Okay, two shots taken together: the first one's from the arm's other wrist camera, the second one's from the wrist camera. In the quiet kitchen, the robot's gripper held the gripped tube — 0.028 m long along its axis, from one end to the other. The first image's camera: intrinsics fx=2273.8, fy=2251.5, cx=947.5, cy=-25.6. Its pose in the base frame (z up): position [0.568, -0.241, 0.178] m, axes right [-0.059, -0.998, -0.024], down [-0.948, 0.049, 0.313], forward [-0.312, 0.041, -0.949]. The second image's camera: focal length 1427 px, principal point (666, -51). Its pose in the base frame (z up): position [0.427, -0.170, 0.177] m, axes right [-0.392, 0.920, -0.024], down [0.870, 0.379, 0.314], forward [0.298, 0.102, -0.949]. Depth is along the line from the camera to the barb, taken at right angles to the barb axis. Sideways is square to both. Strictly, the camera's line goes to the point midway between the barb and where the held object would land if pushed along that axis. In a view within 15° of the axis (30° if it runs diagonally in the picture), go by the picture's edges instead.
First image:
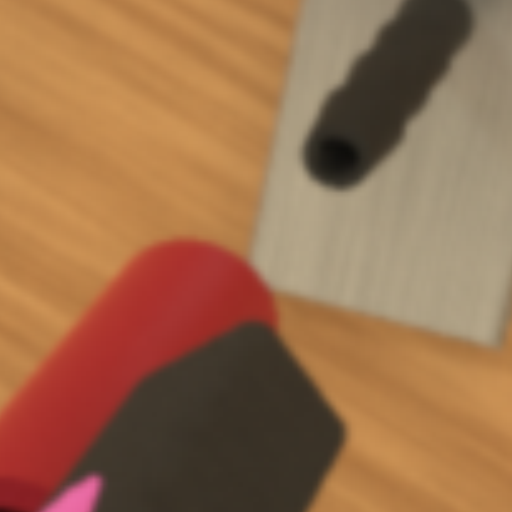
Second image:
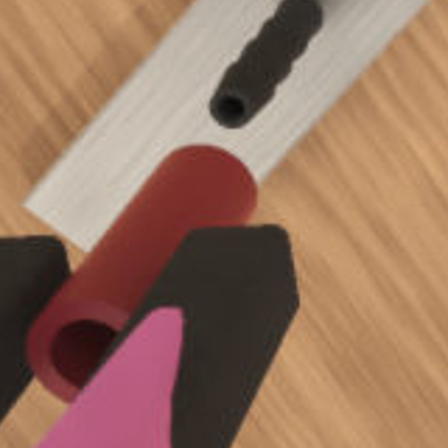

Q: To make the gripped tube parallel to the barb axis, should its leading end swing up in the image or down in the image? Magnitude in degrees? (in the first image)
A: 0°
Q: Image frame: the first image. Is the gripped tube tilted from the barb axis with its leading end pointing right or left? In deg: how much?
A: 0°
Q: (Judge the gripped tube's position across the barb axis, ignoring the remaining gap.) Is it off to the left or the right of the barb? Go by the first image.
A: left
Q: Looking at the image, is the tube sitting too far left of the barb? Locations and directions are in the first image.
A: Yes
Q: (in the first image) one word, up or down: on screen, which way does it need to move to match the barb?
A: up
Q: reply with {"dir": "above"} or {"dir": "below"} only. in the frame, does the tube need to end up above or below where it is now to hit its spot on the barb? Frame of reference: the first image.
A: {"dir": "above"}
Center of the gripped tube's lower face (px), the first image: (195, 313)
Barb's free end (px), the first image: (336, 157)
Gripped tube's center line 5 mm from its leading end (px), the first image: (167, 351)
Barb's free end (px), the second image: (230, 108)
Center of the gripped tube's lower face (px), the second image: (206, 190)
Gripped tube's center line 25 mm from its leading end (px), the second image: (105, 335)
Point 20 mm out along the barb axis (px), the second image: (166, 194)
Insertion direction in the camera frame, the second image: [0.02, -0.31, 0.95]
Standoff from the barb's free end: 19.8 mm
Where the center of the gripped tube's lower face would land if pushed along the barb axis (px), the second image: (265, 106)
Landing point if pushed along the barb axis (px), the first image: (292, 184)
